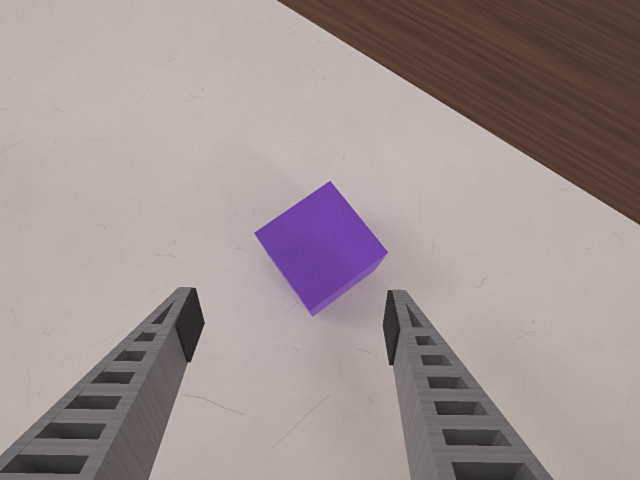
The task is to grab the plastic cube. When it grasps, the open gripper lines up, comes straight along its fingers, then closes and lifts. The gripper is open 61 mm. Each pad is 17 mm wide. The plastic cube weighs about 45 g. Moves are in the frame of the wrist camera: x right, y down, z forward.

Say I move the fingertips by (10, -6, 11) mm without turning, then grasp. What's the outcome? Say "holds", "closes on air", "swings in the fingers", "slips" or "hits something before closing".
slips

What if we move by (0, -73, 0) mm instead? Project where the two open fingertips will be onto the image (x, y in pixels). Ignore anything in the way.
(201, 84) and (384, 85)

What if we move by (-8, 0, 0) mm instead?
(176, 305) and (359, 308)

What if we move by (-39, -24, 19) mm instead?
(116, 233) and (274, 235)

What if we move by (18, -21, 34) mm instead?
(268, 242) and (411, 244)

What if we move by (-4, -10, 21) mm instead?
(209, 270) and (364, 272)

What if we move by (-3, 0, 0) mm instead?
(192, 305) and (376, 308)

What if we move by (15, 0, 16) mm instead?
(255, 297) and (417, 299)
